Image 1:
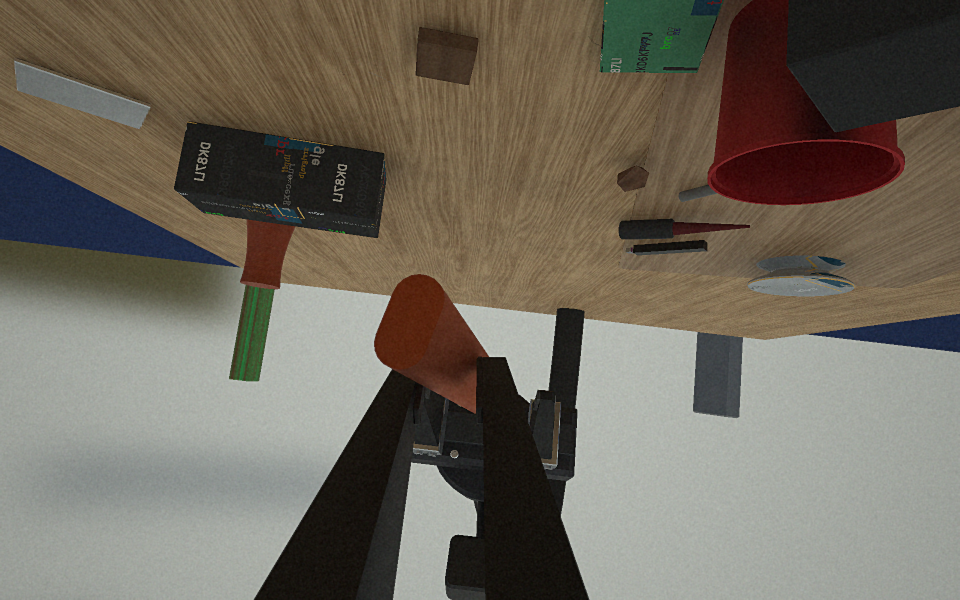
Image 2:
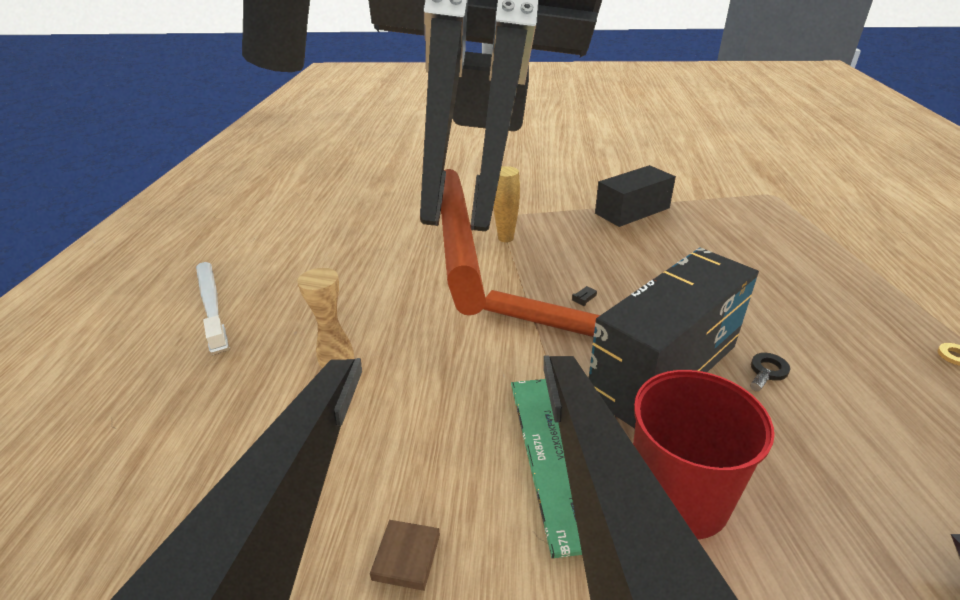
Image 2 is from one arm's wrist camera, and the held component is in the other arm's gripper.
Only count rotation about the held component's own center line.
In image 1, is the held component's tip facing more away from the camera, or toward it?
away
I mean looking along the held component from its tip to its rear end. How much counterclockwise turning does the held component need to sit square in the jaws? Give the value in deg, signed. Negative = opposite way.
-21
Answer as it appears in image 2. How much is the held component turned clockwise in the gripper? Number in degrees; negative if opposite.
-21
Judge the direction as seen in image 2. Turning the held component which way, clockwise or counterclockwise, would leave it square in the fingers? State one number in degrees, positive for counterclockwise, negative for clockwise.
-21
